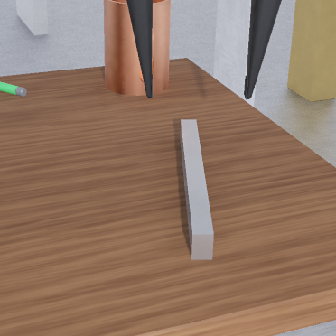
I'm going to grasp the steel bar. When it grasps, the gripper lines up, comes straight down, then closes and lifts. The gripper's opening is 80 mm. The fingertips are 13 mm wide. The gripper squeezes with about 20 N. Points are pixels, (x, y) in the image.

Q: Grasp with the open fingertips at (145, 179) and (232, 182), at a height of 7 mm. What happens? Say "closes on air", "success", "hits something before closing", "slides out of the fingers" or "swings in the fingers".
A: success
